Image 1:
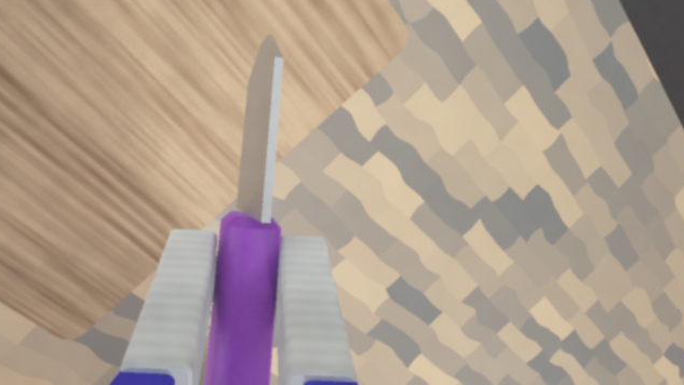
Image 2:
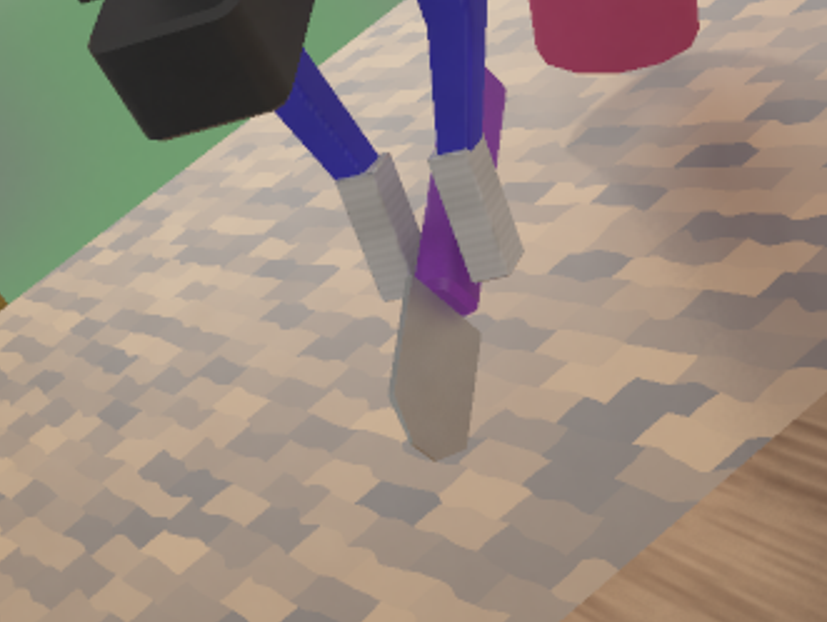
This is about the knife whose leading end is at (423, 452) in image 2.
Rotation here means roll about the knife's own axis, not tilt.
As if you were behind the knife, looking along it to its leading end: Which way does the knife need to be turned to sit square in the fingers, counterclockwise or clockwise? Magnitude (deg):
counterclockwise, 13°
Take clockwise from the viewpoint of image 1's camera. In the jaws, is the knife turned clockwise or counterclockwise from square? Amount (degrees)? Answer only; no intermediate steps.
clockwise, 13°
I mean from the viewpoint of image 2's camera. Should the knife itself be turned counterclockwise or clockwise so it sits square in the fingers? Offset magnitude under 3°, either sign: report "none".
clockwise
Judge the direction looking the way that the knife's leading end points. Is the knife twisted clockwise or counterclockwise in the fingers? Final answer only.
clockwise
